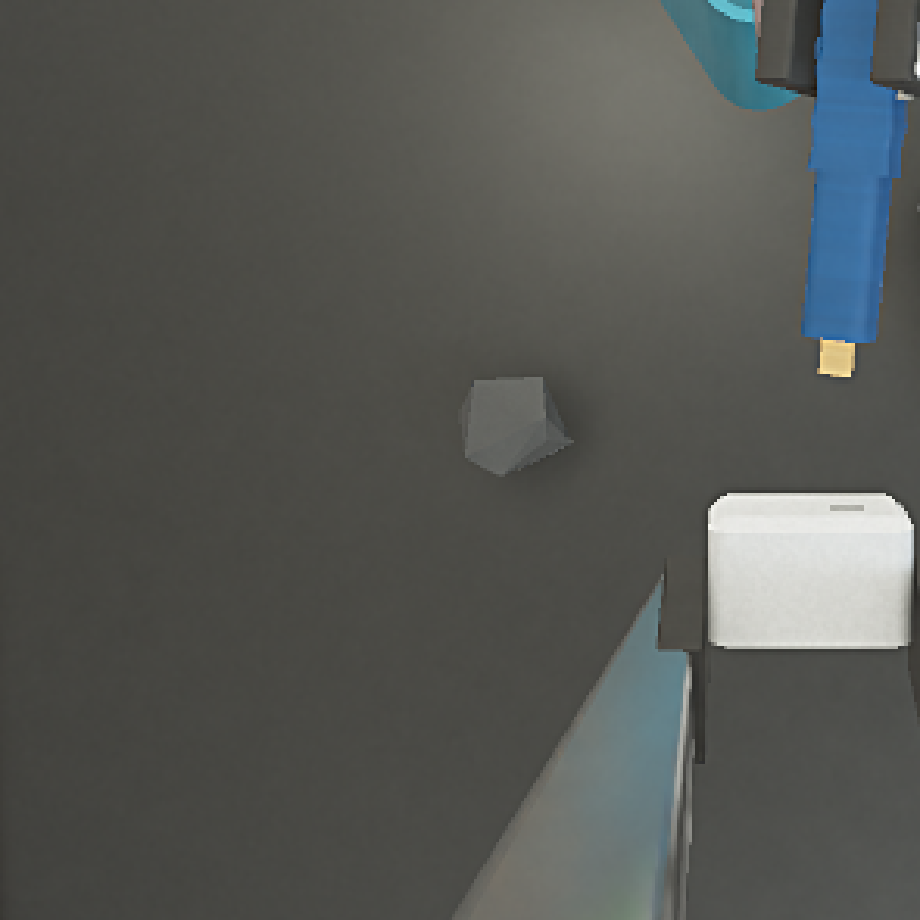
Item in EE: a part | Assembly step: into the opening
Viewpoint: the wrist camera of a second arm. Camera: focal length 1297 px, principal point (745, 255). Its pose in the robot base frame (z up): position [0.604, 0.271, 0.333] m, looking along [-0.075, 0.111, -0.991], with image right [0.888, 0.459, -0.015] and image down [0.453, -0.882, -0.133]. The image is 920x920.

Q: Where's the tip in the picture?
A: (835, 375)
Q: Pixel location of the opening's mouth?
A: (846, 508)
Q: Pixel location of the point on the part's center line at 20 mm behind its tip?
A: (849, 220)
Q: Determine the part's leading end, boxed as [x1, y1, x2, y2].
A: [819, 372, 851, 377]
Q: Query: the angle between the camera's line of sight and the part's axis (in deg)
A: 81
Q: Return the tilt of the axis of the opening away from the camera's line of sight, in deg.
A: 77
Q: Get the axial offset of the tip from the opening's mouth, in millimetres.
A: 17
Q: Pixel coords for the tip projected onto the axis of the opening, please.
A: (847, 374)
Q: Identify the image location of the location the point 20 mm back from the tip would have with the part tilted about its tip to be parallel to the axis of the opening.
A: (835, 219)
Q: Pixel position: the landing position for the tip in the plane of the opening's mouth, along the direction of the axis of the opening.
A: (834, 508)
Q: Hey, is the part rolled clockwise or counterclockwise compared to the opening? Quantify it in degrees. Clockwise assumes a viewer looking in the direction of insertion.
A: Hard to tell from this view: somewhere between 48° clockwise and 3° clockwise. A closer look or another angle would help.
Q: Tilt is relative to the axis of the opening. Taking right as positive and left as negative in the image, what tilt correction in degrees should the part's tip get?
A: 5°
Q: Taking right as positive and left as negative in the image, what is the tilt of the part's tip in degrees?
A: -5°
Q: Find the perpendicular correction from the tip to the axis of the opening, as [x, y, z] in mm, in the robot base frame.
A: [1.4, 0.8, -0.3]
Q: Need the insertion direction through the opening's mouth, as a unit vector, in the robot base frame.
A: [0.45, -0.88, -0.17]
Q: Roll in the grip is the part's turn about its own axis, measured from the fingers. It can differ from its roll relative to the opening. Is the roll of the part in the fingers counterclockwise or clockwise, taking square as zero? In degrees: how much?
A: Can't tell exactly from this view: probably between 23° clockwise and 23° counterclockwise. A closer look or another angle would help.
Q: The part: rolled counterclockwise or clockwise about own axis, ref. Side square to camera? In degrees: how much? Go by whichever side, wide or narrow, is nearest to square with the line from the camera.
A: Hard to tell from this view: somewhere between 49° clockwise and 4° clockwise. A closer look or another angle would help.
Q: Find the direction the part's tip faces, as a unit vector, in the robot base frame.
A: [0.37, -0.91, -0.20]
